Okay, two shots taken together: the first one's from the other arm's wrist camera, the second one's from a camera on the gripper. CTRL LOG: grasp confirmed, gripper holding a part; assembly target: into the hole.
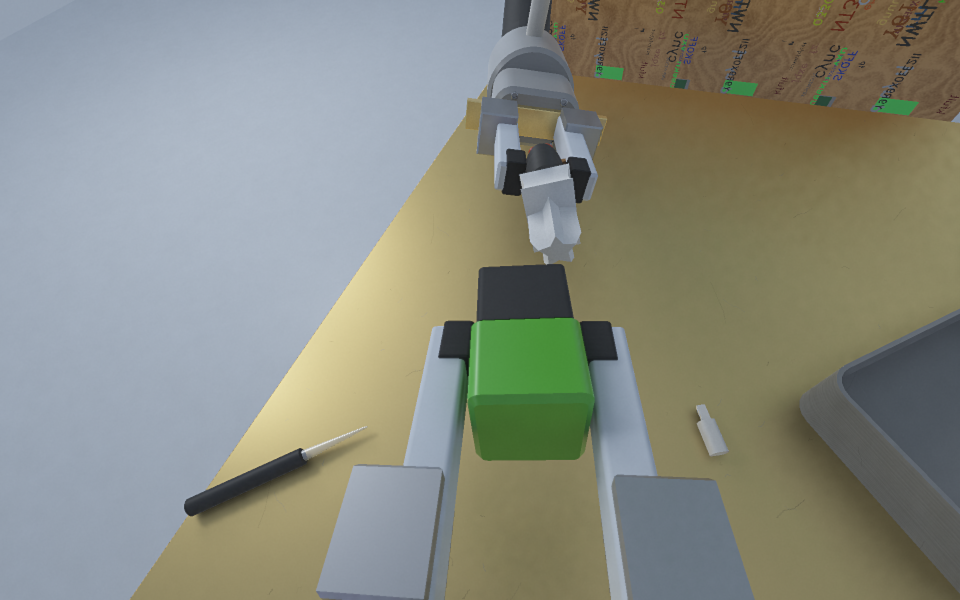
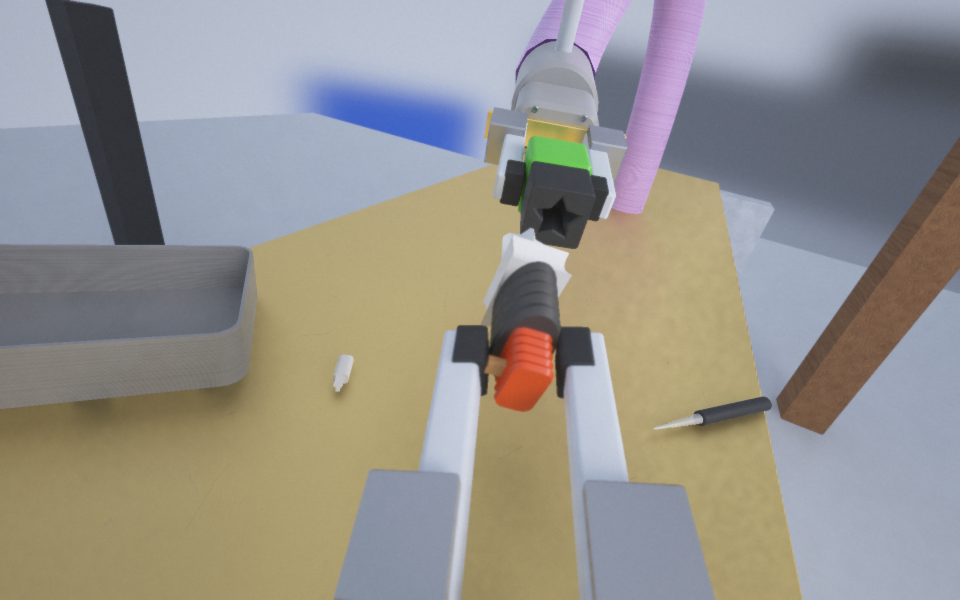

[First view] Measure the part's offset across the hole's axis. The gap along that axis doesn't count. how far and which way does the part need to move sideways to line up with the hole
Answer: 17.3 mm left
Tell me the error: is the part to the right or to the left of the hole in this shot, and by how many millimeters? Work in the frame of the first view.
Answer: To the right, 17.3 millimeters
